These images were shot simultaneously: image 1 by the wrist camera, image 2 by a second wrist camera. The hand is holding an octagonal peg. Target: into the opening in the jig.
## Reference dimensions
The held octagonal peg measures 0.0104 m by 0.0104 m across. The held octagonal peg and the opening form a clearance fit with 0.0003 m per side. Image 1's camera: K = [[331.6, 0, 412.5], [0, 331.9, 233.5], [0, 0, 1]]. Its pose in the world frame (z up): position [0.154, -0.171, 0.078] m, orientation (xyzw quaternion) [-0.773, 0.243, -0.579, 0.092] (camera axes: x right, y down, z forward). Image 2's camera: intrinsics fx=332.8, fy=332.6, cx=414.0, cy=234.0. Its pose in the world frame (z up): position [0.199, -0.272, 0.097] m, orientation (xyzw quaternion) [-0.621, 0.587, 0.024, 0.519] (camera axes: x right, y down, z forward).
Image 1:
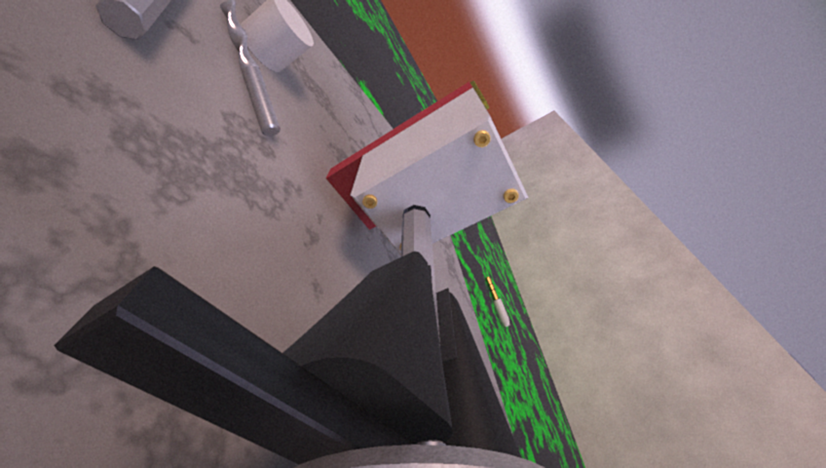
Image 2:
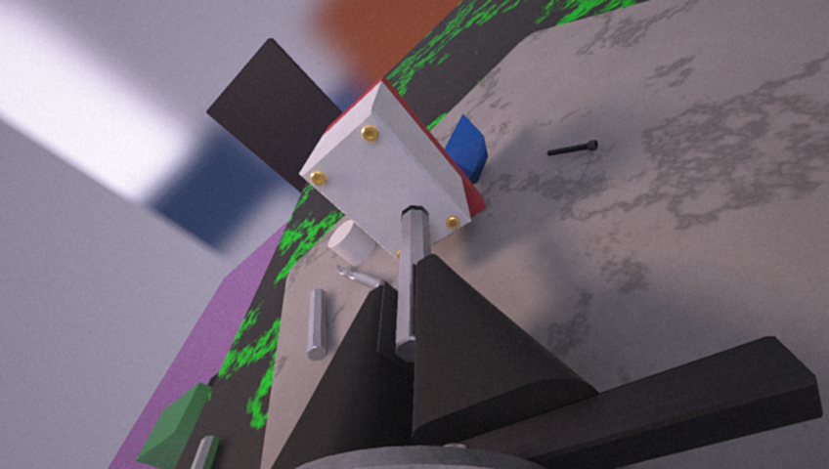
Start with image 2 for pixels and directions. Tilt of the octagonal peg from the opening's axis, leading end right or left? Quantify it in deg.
0°
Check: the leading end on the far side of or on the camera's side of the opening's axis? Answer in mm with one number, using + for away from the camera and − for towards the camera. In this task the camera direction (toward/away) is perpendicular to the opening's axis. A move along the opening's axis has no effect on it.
0.0
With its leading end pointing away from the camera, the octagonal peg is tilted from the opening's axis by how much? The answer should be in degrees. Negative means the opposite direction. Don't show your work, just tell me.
0
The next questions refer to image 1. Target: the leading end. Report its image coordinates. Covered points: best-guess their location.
[416, 220]
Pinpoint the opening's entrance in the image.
[416, 217]
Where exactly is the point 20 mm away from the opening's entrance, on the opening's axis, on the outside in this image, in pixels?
[416, 248]
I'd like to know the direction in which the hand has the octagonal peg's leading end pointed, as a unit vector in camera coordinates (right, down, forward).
[0.00, -0.60, 0.80]
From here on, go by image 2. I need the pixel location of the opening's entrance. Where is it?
[415, 217]
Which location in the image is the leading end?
[415, 220]
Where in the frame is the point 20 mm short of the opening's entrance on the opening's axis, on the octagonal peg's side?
[414, 249]
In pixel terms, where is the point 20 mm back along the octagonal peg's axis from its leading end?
[415, 252]
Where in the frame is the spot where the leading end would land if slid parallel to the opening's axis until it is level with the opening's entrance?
[415, 217]
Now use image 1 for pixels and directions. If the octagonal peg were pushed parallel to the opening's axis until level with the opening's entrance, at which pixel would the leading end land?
[416, 217]
